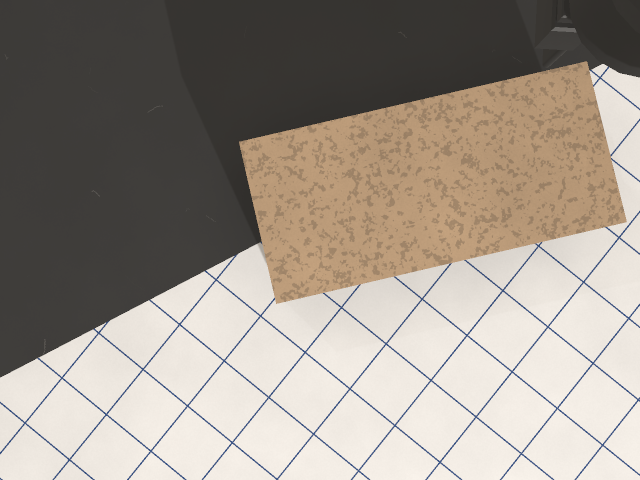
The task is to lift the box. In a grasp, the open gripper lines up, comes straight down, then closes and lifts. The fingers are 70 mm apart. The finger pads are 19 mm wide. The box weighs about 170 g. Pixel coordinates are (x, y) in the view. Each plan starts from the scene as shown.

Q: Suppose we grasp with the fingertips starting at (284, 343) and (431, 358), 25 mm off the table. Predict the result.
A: The fingers miss it, and close on air.

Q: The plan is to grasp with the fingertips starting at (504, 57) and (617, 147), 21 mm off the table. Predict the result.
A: It slips out as the fingers close.
